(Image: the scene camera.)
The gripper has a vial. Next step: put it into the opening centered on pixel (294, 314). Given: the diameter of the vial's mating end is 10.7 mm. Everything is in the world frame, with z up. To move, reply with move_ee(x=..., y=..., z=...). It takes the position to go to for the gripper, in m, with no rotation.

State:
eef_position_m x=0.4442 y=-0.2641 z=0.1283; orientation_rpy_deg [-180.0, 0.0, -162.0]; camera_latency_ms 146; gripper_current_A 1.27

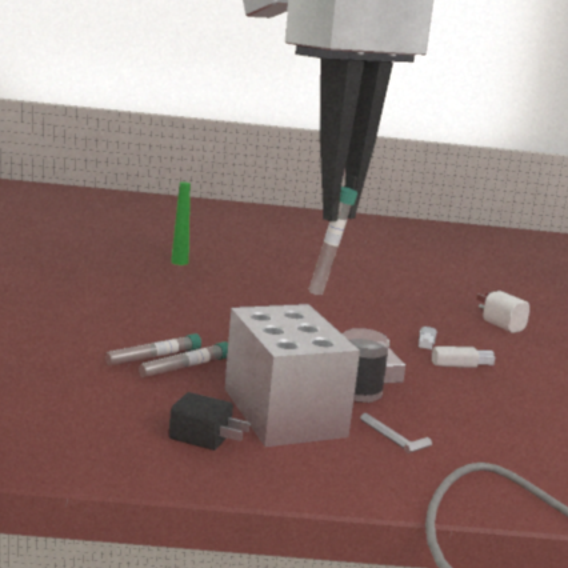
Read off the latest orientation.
[-180.0, 0.0, -162.0]
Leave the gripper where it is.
move_ee(x=0.4442, y=-0.2641, z=0.1283)
